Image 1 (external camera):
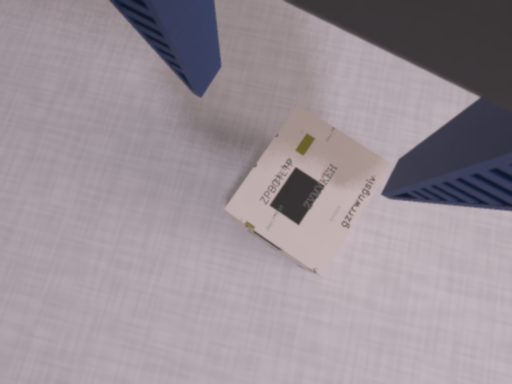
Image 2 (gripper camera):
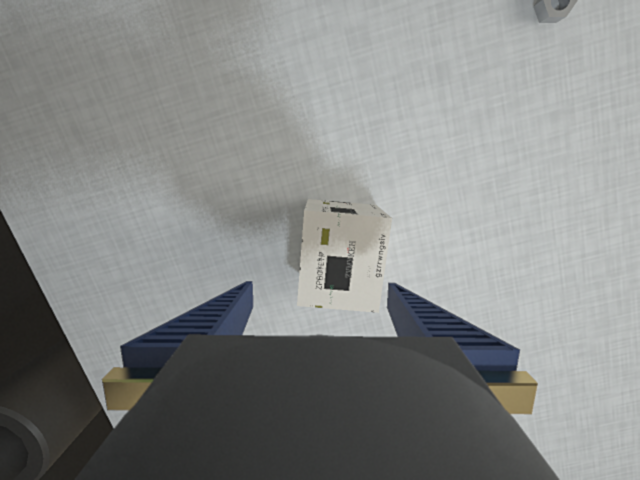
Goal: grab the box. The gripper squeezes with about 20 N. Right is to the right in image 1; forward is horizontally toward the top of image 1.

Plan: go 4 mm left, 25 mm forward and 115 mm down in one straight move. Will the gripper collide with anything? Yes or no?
Yes
